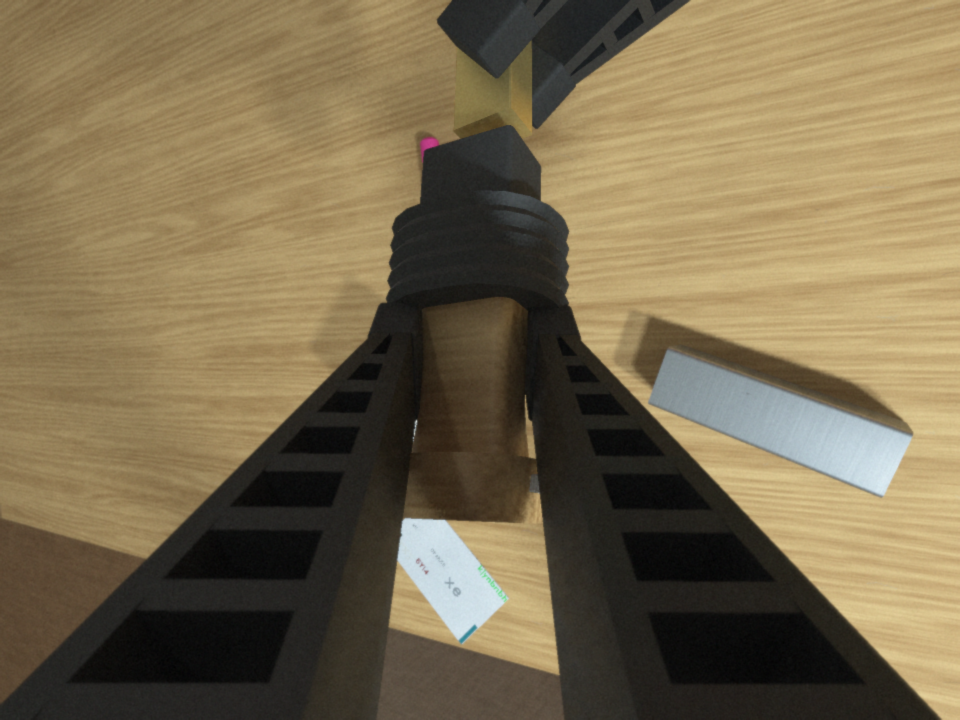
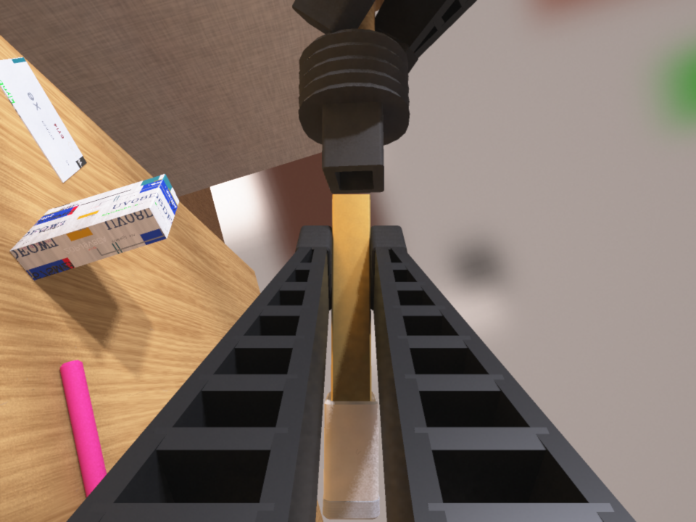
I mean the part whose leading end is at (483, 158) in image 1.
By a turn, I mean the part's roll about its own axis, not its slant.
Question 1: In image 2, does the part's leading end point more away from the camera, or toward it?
Toward
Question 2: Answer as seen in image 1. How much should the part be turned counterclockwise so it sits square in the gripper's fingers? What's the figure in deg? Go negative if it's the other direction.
-28
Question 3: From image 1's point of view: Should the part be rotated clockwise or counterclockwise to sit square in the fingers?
Clockwise
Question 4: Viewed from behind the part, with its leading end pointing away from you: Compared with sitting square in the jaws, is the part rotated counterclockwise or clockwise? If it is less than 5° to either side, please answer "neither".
Counterclockwise
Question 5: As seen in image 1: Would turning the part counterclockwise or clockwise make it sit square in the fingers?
Clockwise
